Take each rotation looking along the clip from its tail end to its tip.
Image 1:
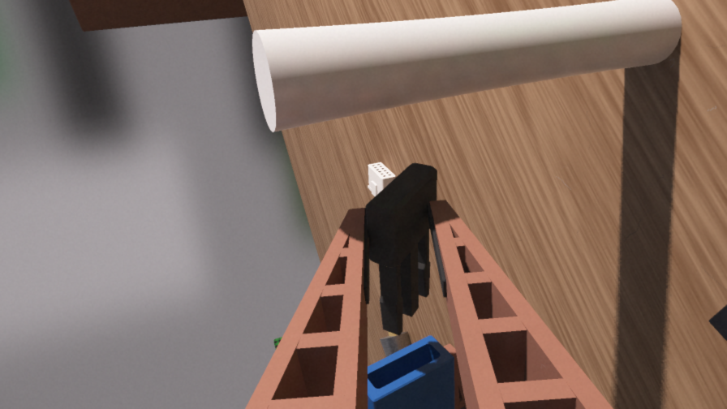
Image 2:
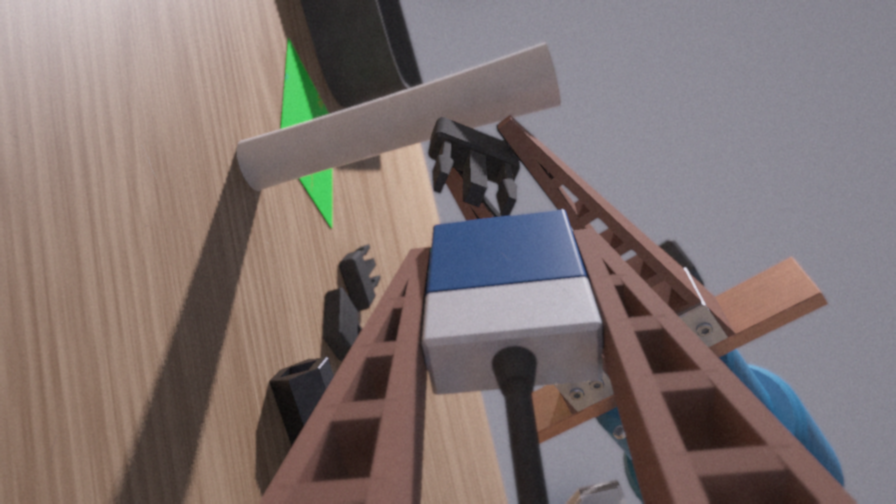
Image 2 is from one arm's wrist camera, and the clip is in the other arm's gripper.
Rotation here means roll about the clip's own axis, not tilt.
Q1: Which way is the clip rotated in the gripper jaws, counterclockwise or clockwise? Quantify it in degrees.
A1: clockwise, 31°
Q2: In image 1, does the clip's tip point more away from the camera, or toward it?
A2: away
